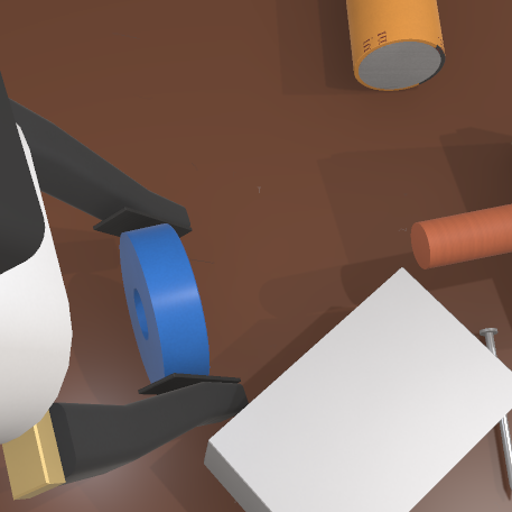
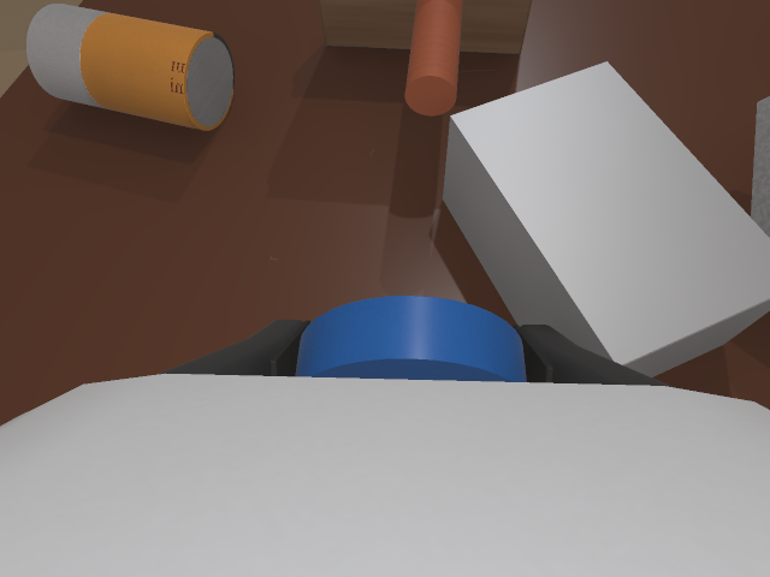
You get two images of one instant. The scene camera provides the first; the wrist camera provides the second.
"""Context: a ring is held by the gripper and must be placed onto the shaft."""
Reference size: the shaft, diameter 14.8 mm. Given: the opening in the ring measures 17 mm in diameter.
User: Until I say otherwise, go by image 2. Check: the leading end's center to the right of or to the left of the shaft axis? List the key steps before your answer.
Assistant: Leading end at [410, 353], shaft at [430, 96]
Gap along the axis ≈ 75.6 mm
Pushed straight on, it lands at [432, 117]
Its miss has a component of 3.7 px right
Scale that way ≈ 3.41 px/mm
Offset = 3.7 / 3.41 = 1.1 mm
Answer: right
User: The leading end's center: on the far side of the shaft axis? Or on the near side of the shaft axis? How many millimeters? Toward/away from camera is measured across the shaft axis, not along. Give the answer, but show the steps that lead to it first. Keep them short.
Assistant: Image 2: leading end at [410, 353], shaft at [430, 96]
Image 1: leading end at [183, 304], shaft at [420, 245]
Let g be the gap along the axis, d the offset away from image 2's camera, and s the offset to the right in image 2
s ≈ 1.1 mm
In image 2 it looks 57.3 mm out along the axis: 0.68 g + 0.73 d = 57.3
In image 1 it looks 73.4 mm out along the axis: 0.94 g + 0.33 d - 0.11 s = 73.4
Solving: g = 75.3 mm, d = 8.4 mm
Answer: 8.4 mm to the far side
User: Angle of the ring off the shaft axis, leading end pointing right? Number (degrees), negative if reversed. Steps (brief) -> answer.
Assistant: Leading end at [410, 353]
10 mm back along its center line: [409, 393]
If it were straight, that would be at [406, 394]
The difference has a component of 3.0 px right
At about 4.42 px/mm, that's 3.0 / 4.42 = 0.7 mm
Its tail end leans asin(0.7 / 10) = 4° that way, so its leading end points left
Answer: -4
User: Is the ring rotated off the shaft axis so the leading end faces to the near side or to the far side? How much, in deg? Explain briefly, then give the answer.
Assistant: If it were straight, the ring would be seen about 69° from end-on
It's seen about 64° from end-on
Its tail end leans 69 - 64 = 5° to the near side, so its leading end points to the far side
Answer: 5° to the far side
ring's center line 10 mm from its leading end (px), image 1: [152, 311]
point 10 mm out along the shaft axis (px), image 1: [389, 252]
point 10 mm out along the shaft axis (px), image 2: [428, 122]
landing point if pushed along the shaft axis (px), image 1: [414, 258]
